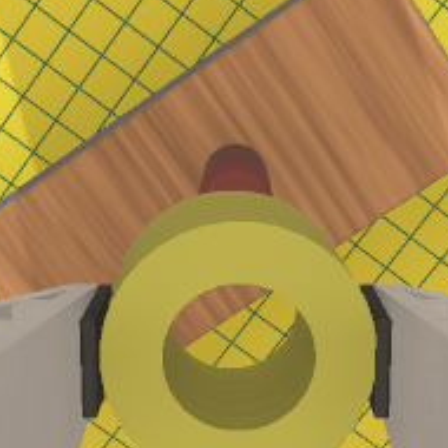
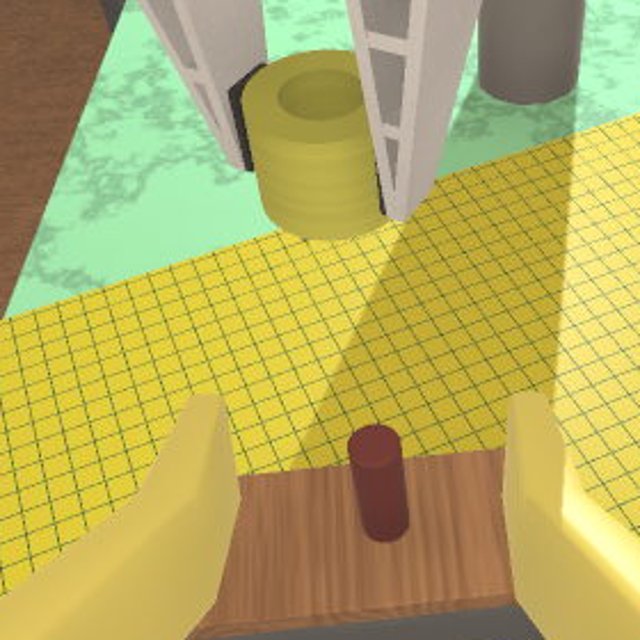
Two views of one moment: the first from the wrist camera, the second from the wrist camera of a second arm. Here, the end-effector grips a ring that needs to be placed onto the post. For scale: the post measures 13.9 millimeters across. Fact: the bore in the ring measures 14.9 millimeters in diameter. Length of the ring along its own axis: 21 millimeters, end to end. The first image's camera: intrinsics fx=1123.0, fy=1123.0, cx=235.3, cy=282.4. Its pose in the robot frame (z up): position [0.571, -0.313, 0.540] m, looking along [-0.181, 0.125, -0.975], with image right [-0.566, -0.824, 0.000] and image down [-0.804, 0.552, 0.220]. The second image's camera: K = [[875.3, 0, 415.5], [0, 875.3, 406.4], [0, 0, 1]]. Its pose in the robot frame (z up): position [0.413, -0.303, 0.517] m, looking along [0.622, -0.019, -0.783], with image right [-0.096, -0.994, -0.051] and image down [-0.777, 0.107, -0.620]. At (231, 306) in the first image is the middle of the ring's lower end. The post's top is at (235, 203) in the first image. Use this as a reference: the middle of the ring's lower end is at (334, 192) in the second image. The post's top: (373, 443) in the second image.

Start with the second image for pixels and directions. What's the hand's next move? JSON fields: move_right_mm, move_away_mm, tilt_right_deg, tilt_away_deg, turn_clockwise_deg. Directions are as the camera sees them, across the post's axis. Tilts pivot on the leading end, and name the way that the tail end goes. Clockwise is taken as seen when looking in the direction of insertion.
{"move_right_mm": 0.3, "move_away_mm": -0.3, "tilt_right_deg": -2, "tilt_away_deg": 2, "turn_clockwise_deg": 0}
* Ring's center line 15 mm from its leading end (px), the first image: (236, 342)
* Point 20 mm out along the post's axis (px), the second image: (366, 393)
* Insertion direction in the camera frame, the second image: [0.05, 0.62, 0.78]
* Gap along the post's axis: 0.078 m
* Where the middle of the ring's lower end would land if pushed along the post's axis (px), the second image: (372, 442)
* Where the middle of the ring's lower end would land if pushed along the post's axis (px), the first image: (233, 202)
